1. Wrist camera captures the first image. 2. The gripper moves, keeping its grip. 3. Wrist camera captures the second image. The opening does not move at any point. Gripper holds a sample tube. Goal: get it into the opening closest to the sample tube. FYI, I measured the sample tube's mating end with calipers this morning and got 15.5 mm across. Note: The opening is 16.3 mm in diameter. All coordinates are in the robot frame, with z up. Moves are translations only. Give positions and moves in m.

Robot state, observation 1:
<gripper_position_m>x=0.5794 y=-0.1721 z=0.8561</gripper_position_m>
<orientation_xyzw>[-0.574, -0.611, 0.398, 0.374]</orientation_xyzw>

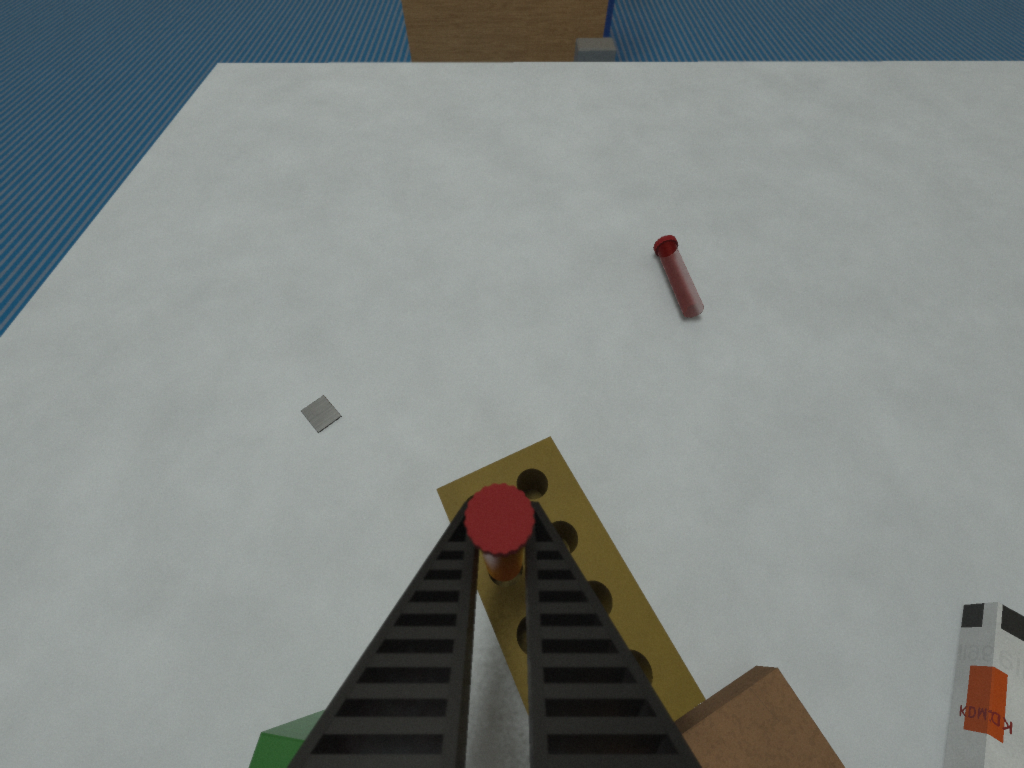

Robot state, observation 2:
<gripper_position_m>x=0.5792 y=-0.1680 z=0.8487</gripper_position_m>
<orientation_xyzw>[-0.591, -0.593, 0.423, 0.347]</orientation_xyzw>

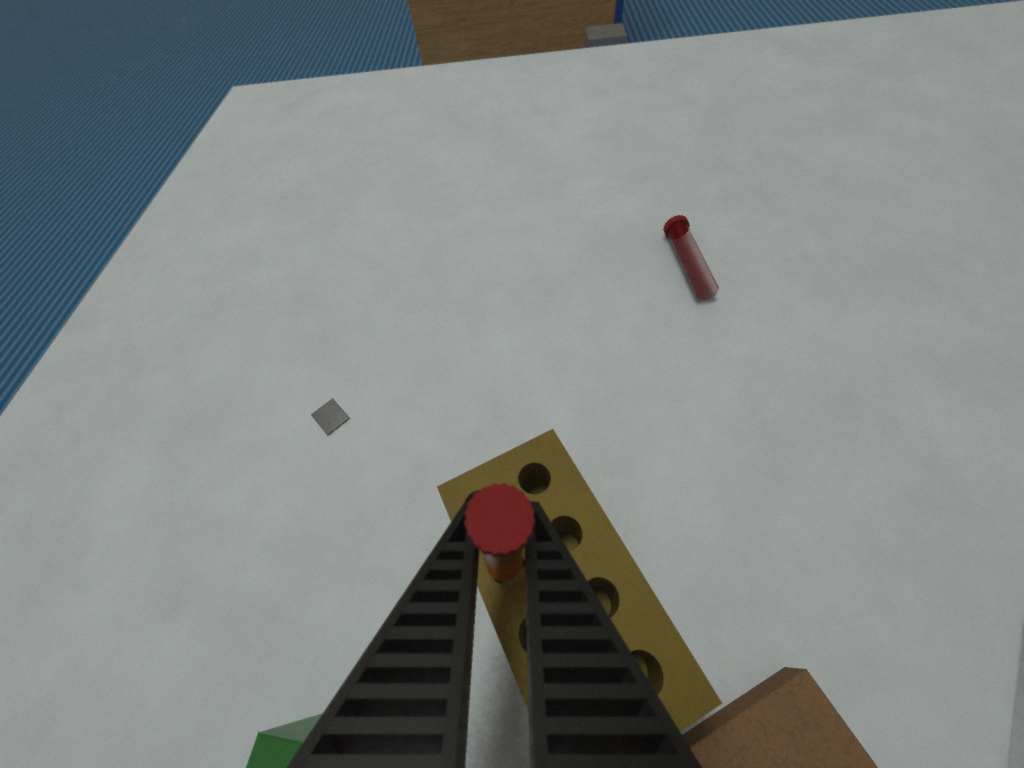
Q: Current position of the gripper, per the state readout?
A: x=0.5792 y=-0.1680 z=0.8487
